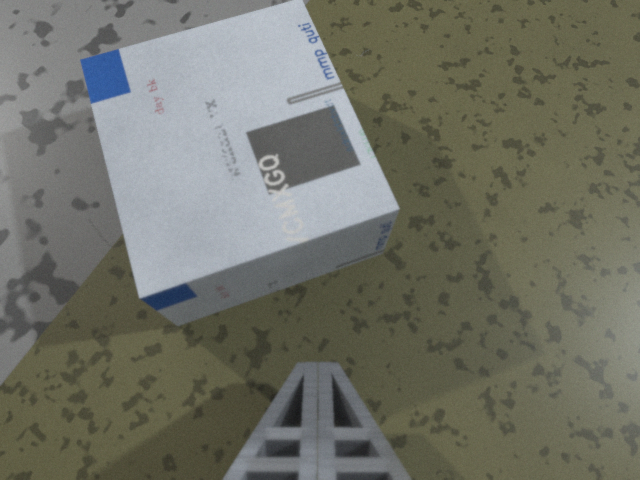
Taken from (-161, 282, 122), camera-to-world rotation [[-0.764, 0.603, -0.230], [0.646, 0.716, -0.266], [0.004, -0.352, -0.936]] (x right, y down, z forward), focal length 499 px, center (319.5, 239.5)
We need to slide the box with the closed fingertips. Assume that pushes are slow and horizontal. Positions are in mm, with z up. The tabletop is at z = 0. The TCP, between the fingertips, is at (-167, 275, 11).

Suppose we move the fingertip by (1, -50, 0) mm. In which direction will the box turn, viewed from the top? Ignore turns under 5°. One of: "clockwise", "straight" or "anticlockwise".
clockwise

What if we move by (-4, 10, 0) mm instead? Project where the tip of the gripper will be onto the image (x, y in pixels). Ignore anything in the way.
(361, 406)

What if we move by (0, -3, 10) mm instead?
(307, 366)
